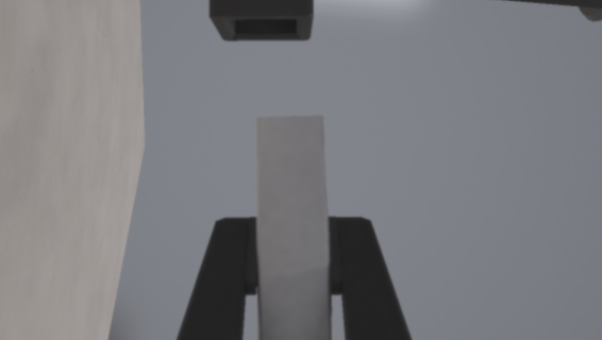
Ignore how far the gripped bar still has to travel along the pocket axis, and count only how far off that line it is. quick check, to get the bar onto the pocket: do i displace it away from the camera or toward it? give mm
away from the camera, 2 mm

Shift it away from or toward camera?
Away

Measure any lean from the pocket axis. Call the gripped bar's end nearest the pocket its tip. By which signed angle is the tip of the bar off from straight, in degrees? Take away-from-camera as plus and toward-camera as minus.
+12°

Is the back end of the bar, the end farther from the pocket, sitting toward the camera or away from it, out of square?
Toward the camera

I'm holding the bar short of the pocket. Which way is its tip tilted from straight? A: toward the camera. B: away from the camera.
B

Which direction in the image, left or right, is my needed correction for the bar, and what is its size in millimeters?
Left, 6 mm
